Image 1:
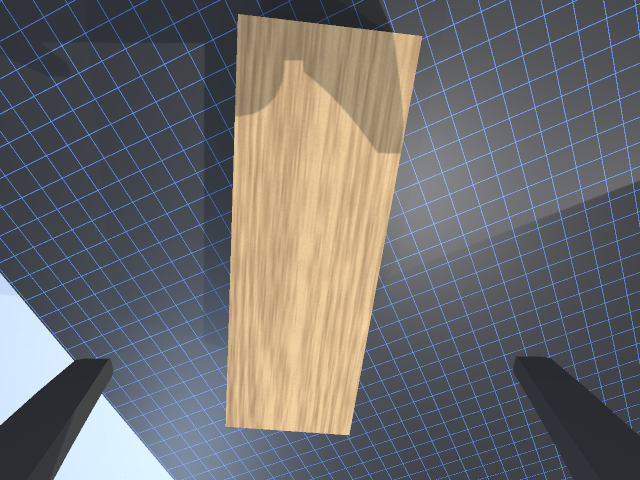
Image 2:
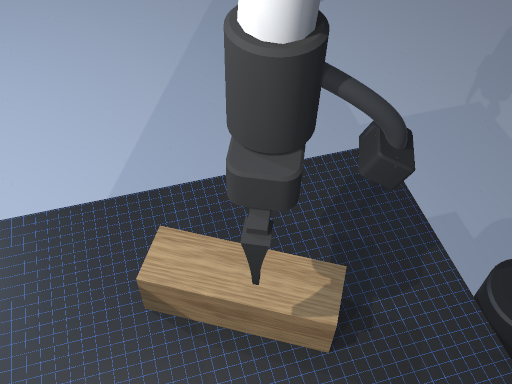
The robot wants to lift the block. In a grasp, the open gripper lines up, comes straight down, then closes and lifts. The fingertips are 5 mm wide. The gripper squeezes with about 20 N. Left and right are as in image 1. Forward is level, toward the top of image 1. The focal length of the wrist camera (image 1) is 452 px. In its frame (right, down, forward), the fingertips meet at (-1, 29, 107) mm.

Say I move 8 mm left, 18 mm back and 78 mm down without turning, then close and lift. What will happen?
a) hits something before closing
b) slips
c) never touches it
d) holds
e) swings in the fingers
c
